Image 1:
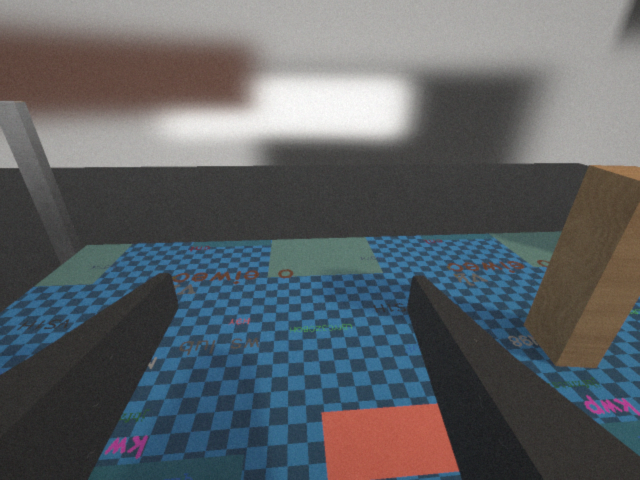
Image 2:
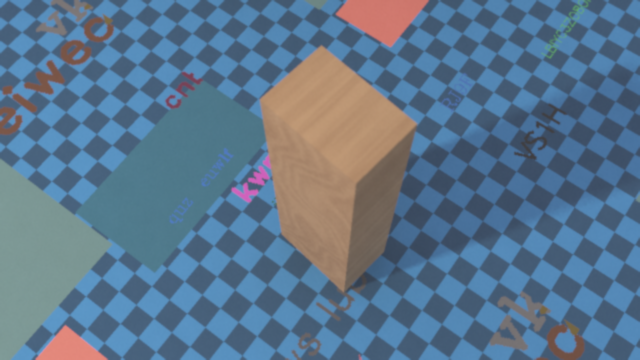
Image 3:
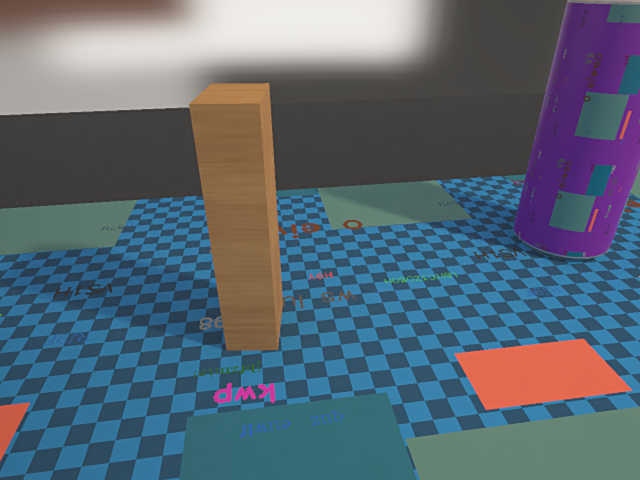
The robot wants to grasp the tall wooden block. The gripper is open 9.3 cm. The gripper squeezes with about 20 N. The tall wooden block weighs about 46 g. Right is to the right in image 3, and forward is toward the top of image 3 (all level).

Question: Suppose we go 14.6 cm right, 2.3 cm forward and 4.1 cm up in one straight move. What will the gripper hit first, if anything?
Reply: Nothing
